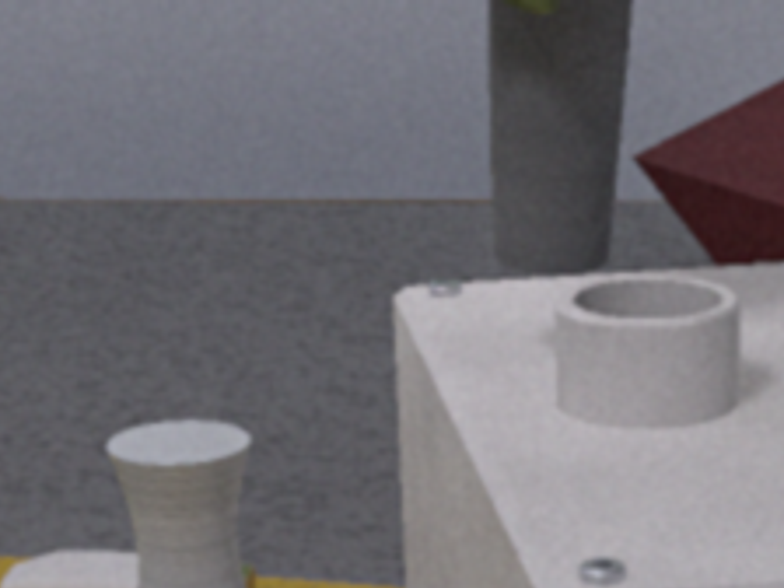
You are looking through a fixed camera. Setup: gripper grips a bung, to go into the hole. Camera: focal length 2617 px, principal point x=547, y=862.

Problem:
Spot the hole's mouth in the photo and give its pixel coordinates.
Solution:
x=647, y=298
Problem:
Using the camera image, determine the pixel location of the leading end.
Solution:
x=551, y=252
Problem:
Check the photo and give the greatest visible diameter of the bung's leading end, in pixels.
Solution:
117
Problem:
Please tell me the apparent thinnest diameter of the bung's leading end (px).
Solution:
49
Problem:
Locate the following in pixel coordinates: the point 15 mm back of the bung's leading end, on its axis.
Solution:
x=556, y=113
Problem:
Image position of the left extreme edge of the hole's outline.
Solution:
x=572, y=299
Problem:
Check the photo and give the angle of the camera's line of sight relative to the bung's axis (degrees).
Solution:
66
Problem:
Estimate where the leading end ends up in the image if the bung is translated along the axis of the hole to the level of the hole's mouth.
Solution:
x=551, y=264
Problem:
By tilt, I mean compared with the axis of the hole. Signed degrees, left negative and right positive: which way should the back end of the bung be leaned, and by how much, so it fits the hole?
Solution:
-3°
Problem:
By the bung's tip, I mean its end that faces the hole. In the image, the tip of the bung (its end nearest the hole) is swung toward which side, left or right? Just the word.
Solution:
left
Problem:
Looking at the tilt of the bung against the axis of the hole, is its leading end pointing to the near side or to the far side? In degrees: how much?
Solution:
10° to the far side
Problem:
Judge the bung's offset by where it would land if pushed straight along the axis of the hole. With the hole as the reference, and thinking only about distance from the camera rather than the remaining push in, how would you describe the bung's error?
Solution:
Further from the camera than the target
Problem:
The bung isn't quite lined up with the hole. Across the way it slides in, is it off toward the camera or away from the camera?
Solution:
away
